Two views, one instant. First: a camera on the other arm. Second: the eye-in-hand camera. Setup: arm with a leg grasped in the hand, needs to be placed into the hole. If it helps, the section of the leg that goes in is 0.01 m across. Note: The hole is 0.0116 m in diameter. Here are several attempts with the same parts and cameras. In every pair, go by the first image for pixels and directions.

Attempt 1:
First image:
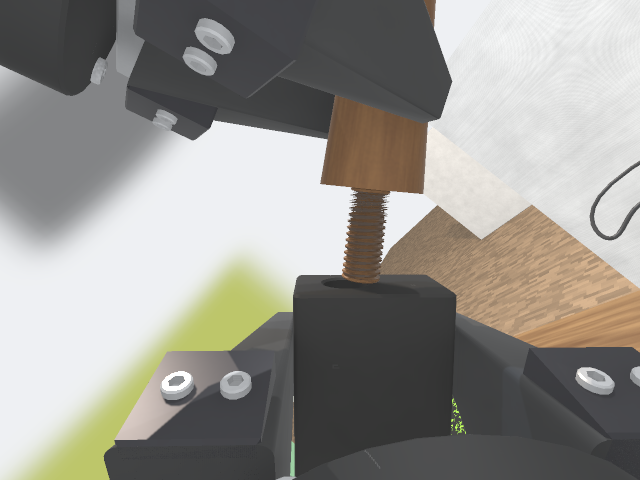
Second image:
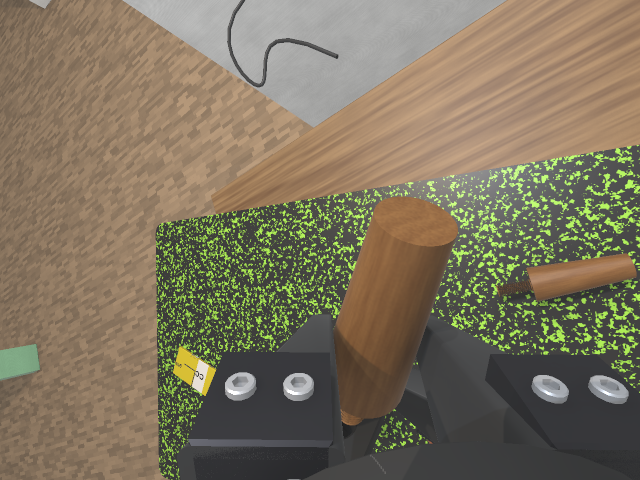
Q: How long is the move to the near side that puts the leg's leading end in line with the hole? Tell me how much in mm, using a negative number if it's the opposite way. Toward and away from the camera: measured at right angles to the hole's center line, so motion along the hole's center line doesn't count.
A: -2.0

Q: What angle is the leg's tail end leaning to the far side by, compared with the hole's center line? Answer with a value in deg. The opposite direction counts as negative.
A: -2.5
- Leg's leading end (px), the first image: (360, 278)

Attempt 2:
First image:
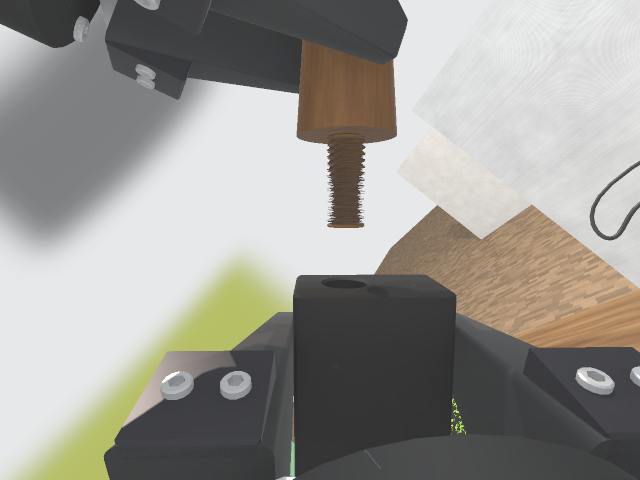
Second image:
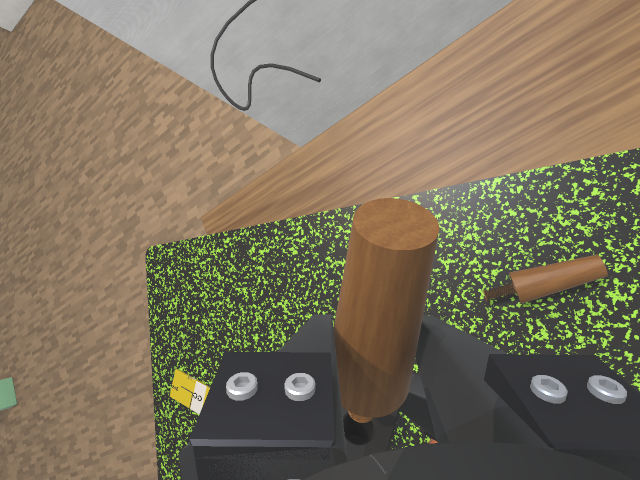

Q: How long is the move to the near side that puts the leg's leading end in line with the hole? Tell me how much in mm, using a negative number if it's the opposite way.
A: 0.0

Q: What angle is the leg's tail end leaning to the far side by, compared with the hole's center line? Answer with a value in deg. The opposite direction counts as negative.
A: 0.0
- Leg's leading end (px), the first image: (345, 226)

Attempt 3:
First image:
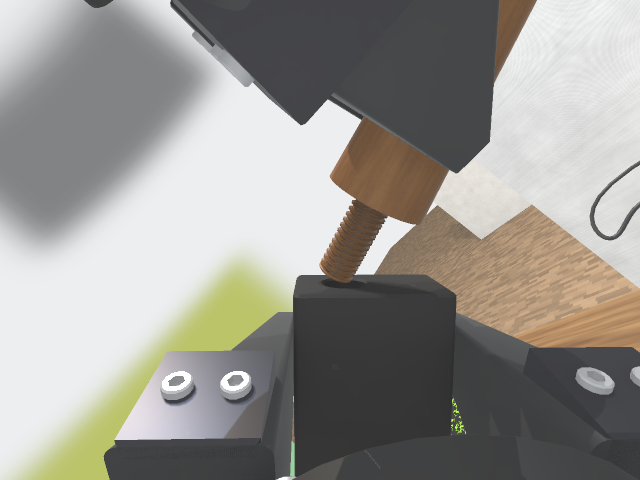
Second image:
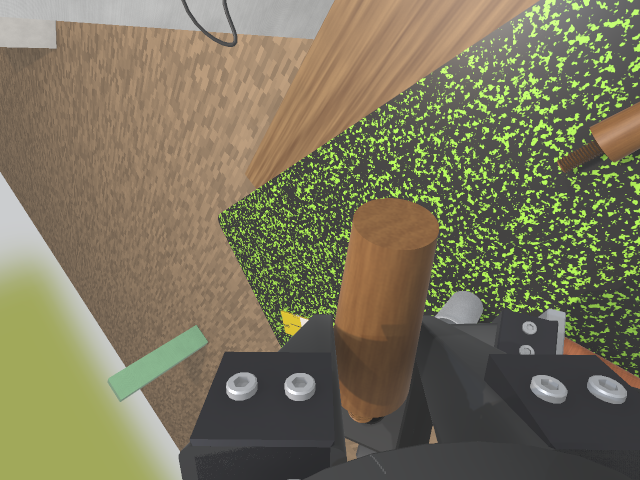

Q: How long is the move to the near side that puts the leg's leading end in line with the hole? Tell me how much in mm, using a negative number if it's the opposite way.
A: 1.5

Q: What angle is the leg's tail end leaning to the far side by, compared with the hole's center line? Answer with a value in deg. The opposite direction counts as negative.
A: -15.2
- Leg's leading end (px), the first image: (335, 272)

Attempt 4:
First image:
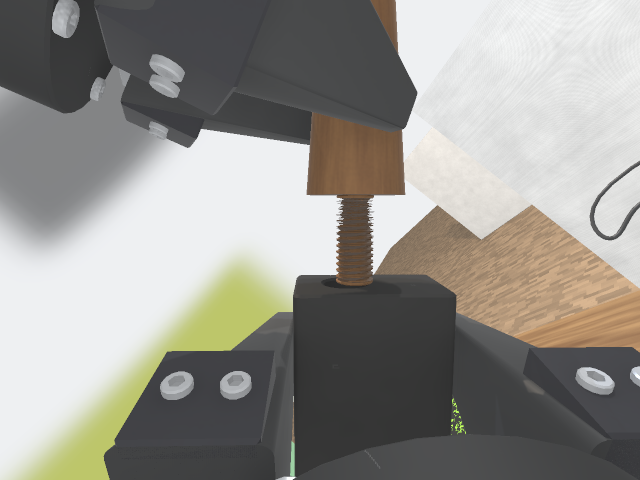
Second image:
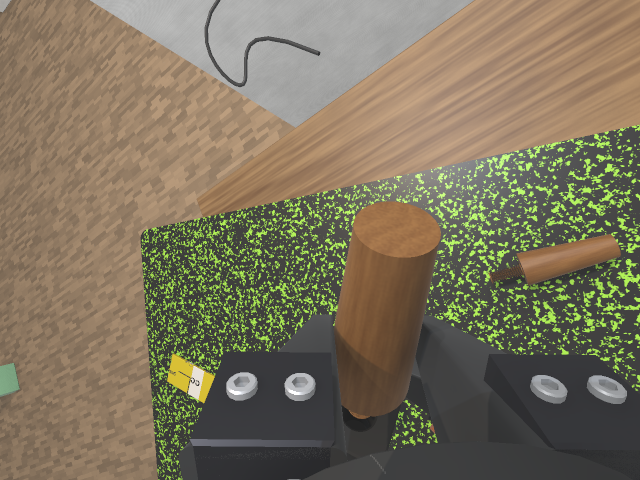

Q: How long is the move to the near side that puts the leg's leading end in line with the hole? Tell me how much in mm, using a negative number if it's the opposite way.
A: 0.4

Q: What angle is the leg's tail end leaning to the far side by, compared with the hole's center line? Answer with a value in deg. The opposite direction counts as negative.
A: 0.0
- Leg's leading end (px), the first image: (354, 281)

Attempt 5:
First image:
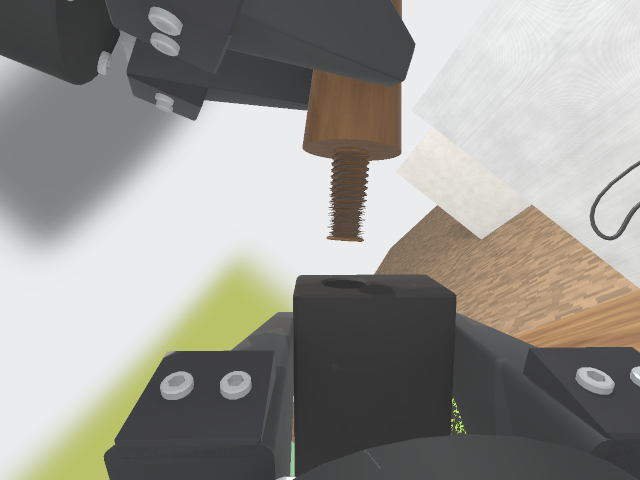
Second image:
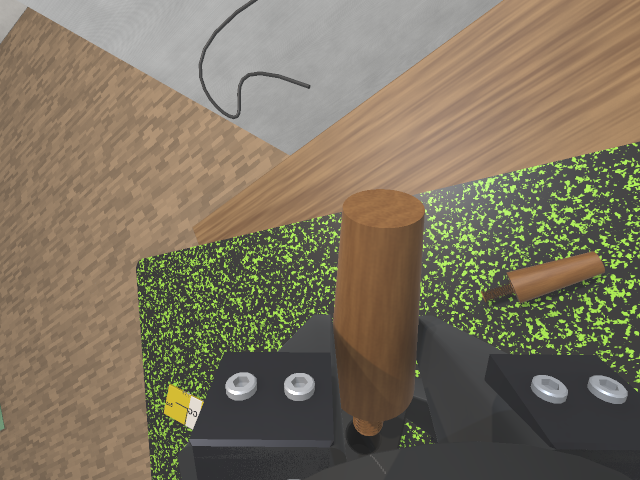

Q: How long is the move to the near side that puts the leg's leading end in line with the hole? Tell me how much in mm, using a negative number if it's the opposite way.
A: -0.7

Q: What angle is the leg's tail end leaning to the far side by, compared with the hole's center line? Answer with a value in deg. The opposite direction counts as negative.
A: 4.1
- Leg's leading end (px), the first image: (345, 240)

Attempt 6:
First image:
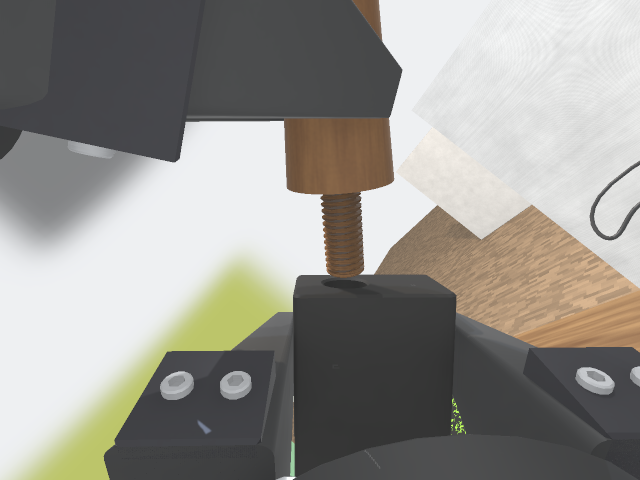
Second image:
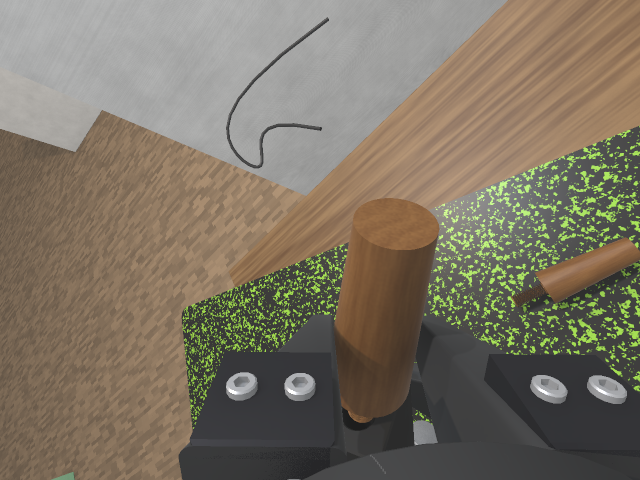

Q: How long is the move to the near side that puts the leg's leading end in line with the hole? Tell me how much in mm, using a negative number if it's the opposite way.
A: -1.9

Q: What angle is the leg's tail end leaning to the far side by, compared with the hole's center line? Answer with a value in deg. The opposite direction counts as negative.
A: -14.0
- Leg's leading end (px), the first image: (345, 269)
